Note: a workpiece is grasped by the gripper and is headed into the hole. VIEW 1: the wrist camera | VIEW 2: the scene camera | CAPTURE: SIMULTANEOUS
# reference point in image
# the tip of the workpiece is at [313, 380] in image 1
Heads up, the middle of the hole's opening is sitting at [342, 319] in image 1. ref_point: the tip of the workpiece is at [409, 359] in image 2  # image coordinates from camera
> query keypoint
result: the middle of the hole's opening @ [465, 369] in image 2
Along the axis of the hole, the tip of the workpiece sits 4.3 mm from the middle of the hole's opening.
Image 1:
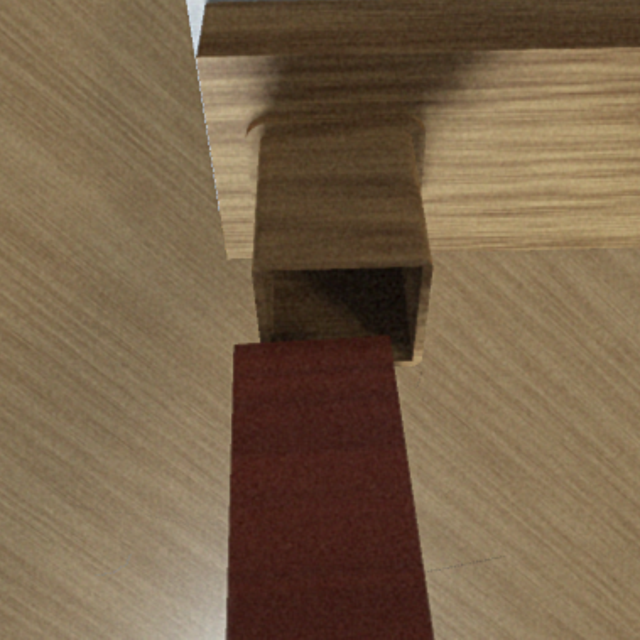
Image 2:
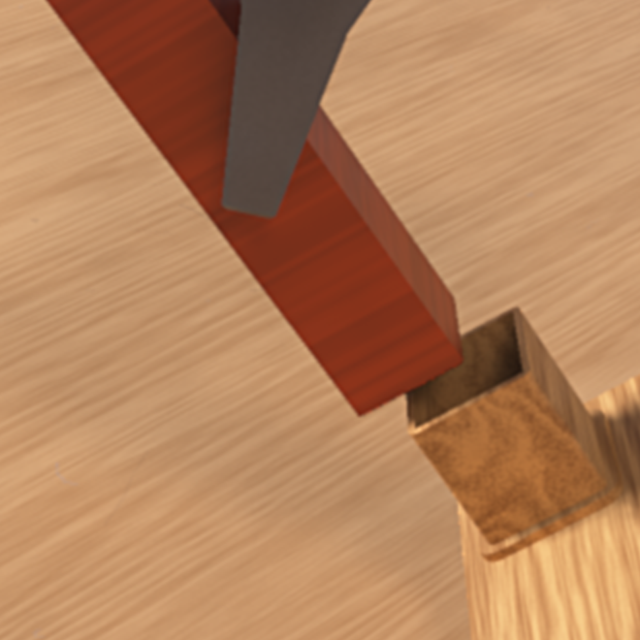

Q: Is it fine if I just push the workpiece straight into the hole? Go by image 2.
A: No. Swing the workpiece's tail end 2° away from the viewer, pivoting on its tip. Move the workpiece 0.65 cm to the right and 0.59 cm toward the viewer. Then push it straight in.
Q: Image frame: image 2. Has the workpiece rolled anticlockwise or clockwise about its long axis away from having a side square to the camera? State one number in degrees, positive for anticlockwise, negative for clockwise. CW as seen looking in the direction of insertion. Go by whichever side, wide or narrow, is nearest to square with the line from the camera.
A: -16
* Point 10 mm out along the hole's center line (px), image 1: [345, 383]
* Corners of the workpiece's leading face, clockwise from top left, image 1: [239, 343], [384, 335], [378, 413], [250, 421]
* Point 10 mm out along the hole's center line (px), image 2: [433, 323]
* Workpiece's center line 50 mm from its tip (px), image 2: [242, 127]
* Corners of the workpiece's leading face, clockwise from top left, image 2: [360, 355], [454, 305], [462, 363], [364, 415]
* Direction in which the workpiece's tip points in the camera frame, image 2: [0.52, 0.74, 0.43]
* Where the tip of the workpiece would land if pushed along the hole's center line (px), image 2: [423, 378]
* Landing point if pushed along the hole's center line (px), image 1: [313, 354]
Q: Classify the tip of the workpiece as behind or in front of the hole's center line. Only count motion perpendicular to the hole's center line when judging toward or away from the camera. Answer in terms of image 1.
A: Behind
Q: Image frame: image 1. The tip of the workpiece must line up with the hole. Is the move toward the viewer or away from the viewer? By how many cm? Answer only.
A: Toward, 0.78 cm
